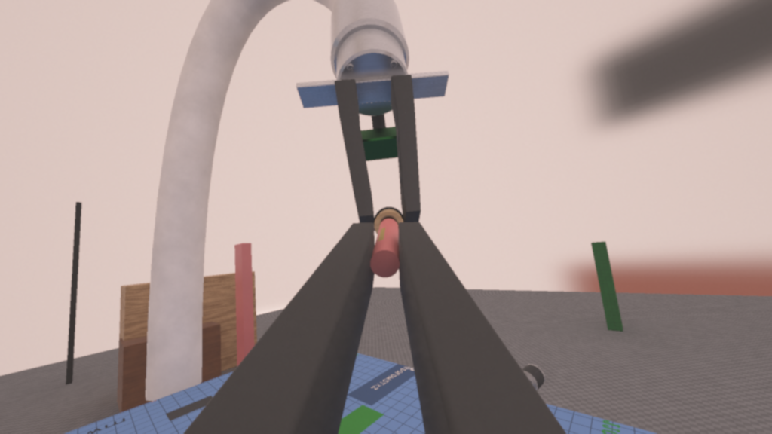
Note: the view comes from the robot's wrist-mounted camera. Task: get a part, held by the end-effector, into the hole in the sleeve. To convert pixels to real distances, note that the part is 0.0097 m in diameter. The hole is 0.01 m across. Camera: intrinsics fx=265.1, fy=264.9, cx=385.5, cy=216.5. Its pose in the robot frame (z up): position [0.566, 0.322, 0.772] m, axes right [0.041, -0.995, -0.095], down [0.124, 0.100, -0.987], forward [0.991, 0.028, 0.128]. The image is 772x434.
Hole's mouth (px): x=389, y=225
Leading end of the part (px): x=388, y=227
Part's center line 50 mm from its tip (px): x=385, y=261
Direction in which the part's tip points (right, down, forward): [0.04, -0.19, 0.98]
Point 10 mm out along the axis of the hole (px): x=388, y=227
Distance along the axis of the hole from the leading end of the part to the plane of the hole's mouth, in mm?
Unclear from nearly end-on: probably 7 to 23 mm. A look from the side would help.
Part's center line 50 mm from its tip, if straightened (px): x=388, y=244
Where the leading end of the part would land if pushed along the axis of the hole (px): x=389, y=225
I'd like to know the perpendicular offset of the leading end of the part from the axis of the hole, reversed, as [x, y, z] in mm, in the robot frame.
[0.0, 0.0, 0.0]
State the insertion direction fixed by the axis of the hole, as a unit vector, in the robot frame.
[0.98, 0.01, 0.20]
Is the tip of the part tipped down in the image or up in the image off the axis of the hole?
Up
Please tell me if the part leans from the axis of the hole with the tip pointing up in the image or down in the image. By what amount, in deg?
Up, 6.9°
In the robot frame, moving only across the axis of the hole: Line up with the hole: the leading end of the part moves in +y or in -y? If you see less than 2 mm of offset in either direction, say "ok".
ok
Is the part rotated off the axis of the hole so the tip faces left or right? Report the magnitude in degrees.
Right, 1.3°
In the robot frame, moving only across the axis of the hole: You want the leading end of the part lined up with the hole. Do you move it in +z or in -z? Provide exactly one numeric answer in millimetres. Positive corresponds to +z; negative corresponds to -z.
0
